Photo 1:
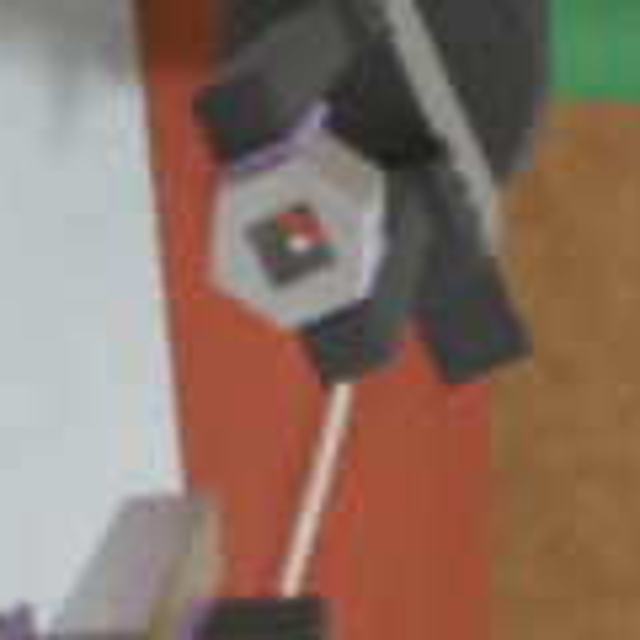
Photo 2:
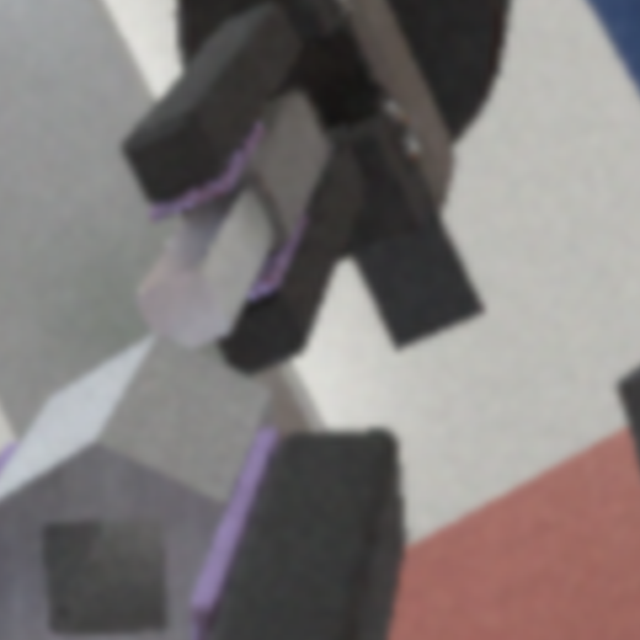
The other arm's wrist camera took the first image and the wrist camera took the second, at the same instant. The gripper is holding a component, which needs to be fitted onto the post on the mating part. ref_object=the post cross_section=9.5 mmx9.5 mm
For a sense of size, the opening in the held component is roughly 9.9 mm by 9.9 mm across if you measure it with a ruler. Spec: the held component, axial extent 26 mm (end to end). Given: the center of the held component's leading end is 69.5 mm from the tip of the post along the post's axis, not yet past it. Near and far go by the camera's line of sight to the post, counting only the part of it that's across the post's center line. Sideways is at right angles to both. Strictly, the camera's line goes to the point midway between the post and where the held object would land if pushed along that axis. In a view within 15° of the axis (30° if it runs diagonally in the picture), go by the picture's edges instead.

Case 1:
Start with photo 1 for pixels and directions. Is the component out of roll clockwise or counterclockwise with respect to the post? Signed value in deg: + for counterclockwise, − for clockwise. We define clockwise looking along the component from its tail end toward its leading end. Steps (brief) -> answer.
Across its leading end, its midline runs from (255, 177) to (323, 311)
Matched to the post, that would run from (283, 170) to (295, 318)
So it's rolled about 22° clockwise
Answer: -22
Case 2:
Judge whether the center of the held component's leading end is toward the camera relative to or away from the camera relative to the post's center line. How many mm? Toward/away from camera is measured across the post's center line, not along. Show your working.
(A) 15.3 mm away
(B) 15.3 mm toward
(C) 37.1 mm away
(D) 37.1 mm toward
Photo 1: leading end at (289, 245), post at (172, 537)
Photo 2: leading end at (167, 451), post at (183, 313)
Let g be the gap along the axis, d the offset away from photo 1's camera, and s the offset to the right in photo 1
s ≈ -3.8 mm
In photo 1 it looks 41.3 mm out along the axis: 0.39 g - 0.92 d - 0.02 s = 41.3
In photo 2 it looks 11.8 mm out along the axis: 0.37 g + 0.93 d - 0.08 s = 11.8
Solving: g = 69.6 mm, d = -15.3 mm
Answer: B
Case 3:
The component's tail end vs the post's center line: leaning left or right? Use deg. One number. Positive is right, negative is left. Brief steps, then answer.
Leading end at (289, 245)
20 mm back along its center line: (306, 215)
If it were straight, that would be at (306, 215)
The difference has a component of 0.0 px right
At about 6.95 px/mm, that's 0.0 / 6.95 = 0.0 mm
Its tail end leans asin(0.0 / 20) = 0° that way
Answer: 0
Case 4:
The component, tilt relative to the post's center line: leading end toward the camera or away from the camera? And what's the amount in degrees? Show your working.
Leading end at (289, 245)
20 mm back along its center line: (306, 215)
If it were straight, that would be at (306, 215)
The difference has a component of 0.0 px toward the camera
At about 6.74 px/mm, that's 0.0 / 6.74 = 0.0 mm
Its tail end leans asin(0.0 / 20) = 0° that way
Answer: 0°
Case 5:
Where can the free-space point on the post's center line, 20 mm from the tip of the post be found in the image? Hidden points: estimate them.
(204, 473)
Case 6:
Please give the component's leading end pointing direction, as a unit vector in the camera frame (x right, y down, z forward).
[0.00, 0.19, -0.98]
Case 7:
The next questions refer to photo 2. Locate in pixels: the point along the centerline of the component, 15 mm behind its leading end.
(133, 520)
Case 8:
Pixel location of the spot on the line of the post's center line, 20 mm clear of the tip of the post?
(151, 369)
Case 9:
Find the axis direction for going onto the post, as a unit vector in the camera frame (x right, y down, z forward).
[0.01, -0.17, 0.99]
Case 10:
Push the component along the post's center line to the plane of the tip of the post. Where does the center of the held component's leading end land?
(273, 234)
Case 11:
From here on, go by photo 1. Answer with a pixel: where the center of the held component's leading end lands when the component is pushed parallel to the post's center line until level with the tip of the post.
(205, 394)
